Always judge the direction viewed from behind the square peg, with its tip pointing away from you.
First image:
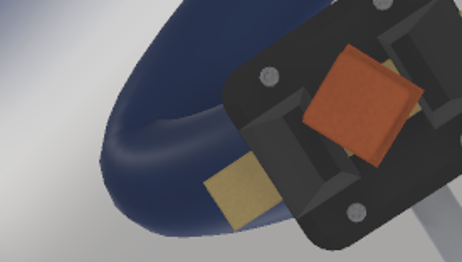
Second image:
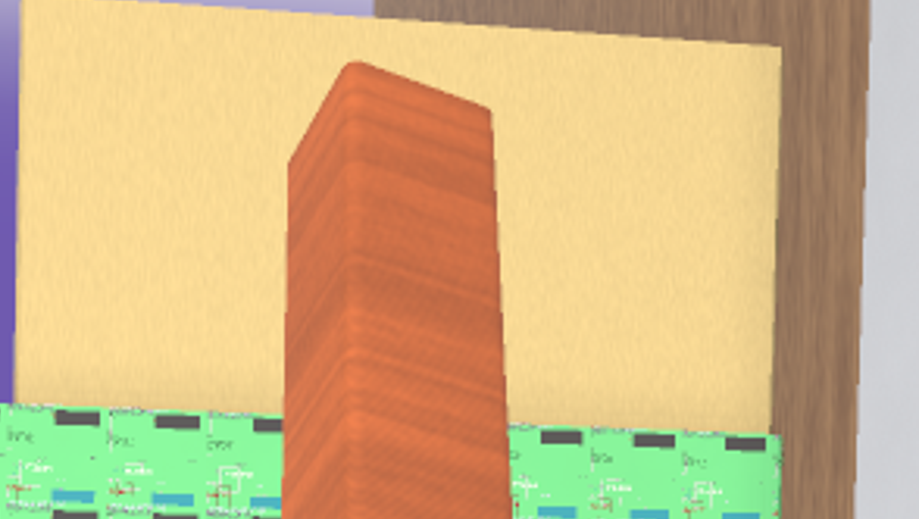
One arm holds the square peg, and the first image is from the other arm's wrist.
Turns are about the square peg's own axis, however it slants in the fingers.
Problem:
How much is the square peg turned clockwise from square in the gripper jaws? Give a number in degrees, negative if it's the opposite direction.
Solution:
+26
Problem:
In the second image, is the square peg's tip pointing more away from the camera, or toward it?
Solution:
Away
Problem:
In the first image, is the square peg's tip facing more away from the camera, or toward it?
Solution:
Toward
